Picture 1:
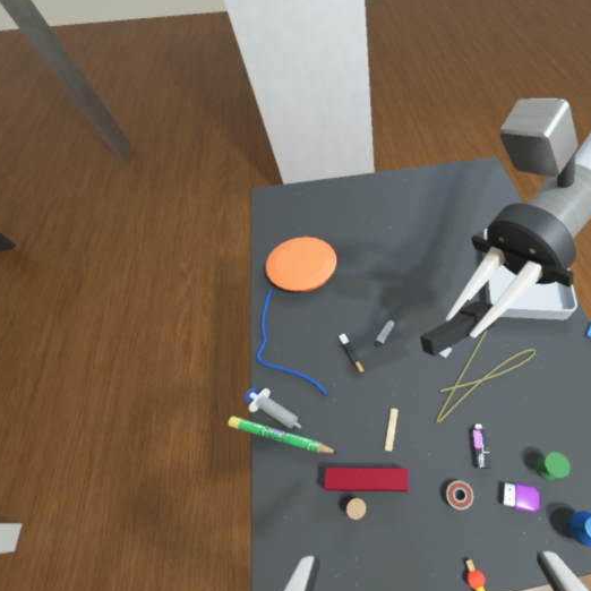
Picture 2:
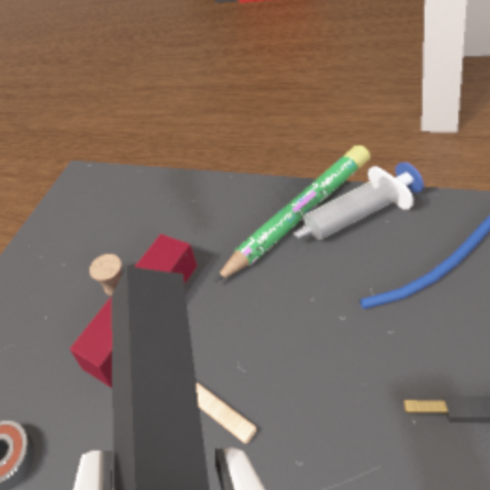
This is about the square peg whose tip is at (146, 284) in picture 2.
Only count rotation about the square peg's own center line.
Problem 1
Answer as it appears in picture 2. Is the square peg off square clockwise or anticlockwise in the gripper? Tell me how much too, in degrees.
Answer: 16° clockwise
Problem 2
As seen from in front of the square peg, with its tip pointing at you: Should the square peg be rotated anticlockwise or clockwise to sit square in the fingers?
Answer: clockwise
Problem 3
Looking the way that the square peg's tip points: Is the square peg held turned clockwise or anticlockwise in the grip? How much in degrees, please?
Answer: 16° clockwise
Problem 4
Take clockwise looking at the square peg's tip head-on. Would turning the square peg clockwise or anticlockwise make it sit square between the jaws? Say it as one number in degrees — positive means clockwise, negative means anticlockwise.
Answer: +16
